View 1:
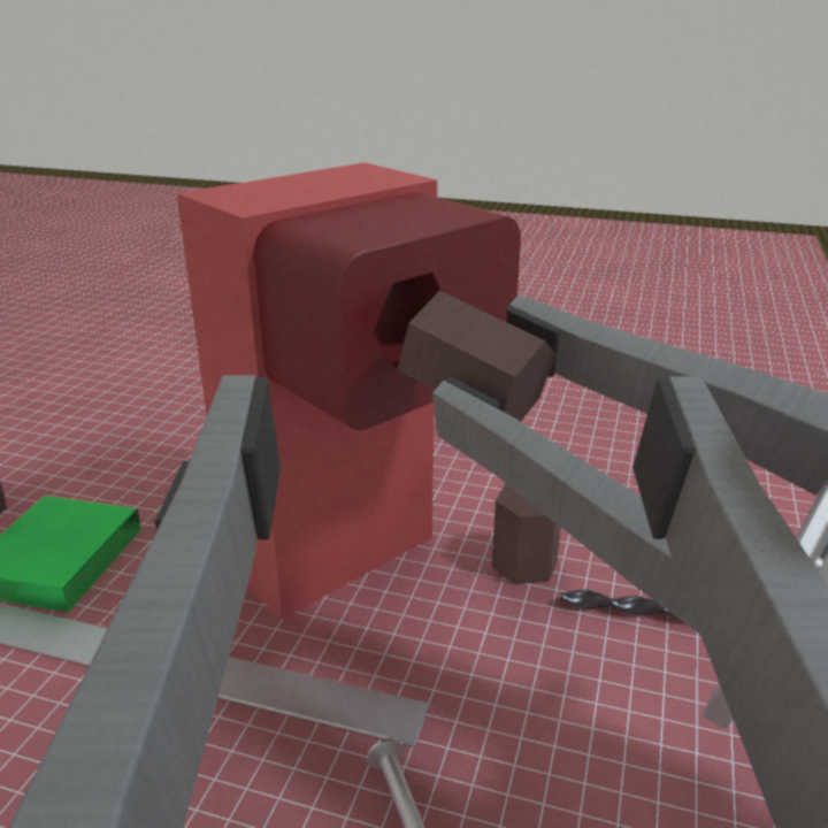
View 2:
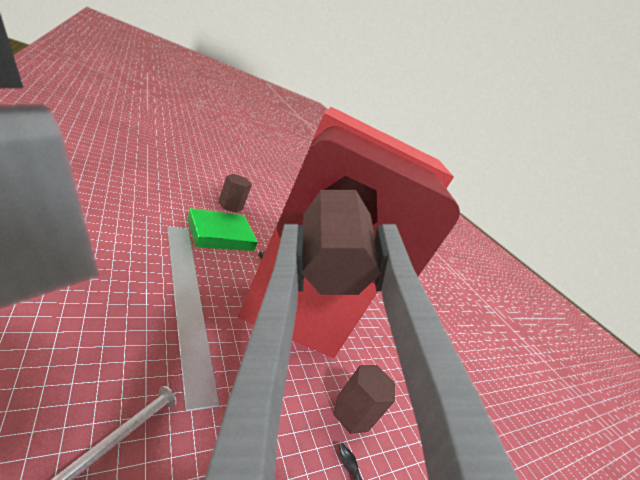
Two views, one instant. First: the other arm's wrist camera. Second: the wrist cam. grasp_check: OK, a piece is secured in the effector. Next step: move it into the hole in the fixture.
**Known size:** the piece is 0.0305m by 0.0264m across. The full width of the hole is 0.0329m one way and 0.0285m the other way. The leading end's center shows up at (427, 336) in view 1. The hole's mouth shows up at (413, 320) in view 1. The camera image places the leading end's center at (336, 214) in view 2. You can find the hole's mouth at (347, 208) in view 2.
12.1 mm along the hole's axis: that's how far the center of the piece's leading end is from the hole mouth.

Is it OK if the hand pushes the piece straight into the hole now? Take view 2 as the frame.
No. Swing the piece's back end 9° left and 16° toward the camera, pivoting on its leading end. Turn it 23° clockwise, as seen from its back end. Shift the piece 4.6 mm right and 0.9 mm away from the camera. Then guide it straight in.
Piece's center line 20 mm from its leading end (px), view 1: (482, 364)
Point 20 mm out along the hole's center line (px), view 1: (456, 338)
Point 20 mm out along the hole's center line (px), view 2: (345, 224)
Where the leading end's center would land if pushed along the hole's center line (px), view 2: (338, 205)
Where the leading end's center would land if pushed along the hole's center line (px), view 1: (401, 325)
